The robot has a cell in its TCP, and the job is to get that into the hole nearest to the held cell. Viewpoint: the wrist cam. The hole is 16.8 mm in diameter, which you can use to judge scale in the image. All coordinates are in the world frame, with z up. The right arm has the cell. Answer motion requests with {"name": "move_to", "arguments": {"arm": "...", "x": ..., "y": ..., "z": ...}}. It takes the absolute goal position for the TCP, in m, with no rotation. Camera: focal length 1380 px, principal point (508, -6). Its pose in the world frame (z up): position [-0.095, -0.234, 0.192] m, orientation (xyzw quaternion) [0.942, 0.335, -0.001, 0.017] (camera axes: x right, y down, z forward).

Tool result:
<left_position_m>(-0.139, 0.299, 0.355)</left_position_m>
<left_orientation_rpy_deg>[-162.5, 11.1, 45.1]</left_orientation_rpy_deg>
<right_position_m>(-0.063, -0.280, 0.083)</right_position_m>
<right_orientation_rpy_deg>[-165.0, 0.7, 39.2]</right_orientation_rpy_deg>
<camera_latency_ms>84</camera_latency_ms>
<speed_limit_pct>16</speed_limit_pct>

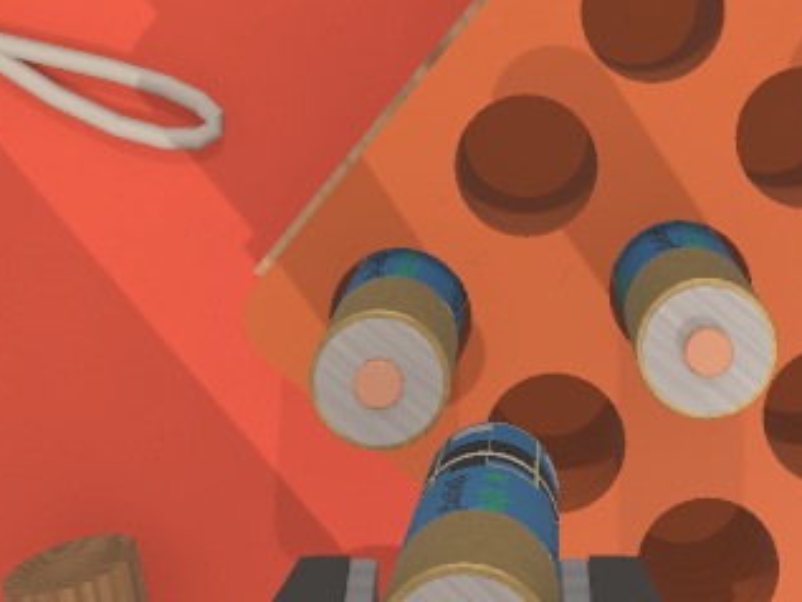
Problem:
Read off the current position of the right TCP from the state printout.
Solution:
(-0.063, -0.280, 0.083)
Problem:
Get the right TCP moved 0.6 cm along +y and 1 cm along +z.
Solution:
{"name": "move_to", "arguments": {"arm": "right", "x": -0.063, "y": -0.274, "z": 0.093}}
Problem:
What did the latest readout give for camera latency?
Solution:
84 ms
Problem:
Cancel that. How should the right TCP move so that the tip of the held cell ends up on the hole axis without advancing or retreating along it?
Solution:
{"name": "move_to", "arguments": {"arm": "right", "x": -0.058, "y": -0.275, "z": 0.083}}
